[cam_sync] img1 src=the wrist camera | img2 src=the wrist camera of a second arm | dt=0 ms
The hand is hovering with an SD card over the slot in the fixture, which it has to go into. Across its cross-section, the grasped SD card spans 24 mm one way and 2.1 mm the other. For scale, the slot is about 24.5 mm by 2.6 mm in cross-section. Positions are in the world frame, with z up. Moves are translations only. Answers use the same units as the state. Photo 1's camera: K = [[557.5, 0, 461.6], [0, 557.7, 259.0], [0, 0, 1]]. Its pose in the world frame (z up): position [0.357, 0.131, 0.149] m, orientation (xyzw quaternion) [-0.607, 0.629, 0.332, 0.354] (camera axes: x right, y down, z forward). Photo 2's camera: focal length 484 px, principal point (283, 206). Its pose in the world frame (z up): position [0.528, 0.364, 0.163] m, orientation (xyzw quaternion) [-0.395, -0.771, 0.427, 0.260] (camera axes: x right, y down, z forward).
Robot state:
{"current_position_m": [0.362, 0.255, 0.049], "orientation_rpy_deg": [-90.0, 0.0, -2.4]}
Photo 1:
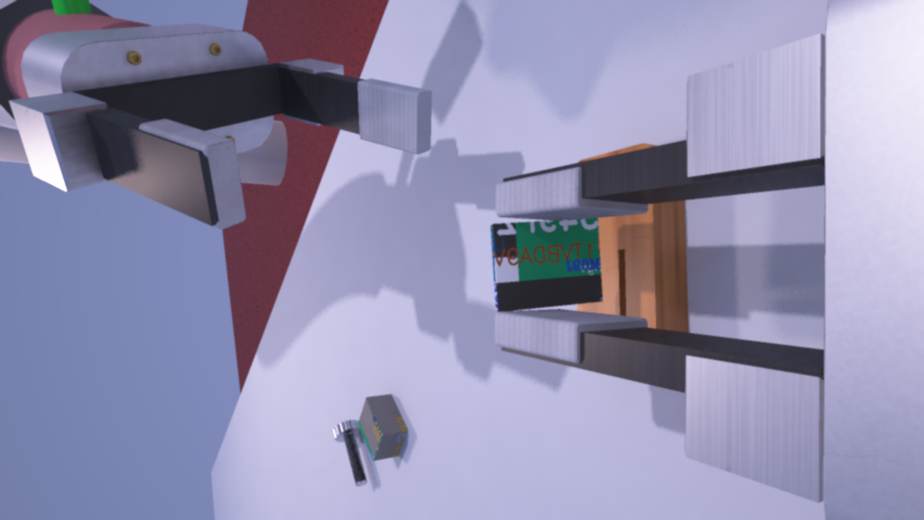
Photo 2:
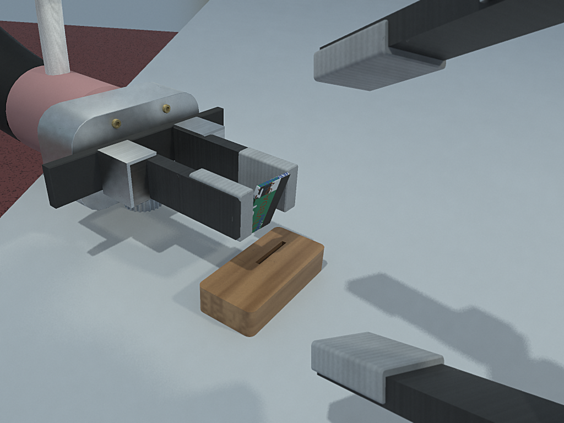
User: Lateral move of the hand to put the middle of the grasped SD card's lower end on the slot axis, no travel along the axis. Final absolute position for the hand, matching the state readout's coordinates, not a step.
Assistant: [0.353, 0.261, 0.049]
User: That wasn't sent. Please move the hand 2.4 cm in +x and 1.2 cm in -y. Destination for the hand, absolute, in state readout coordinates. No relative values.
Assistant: [0.386, 0.243, 0.049]
